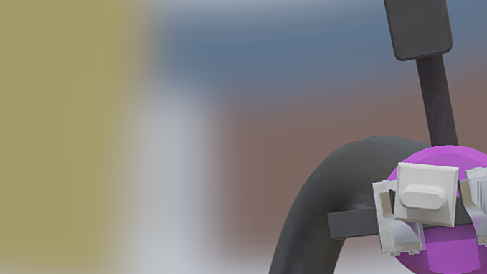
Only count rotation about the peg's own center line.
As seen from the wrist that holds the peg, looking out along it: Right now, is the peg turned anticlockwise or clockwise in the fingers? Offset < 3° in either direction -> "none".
anticlockwise
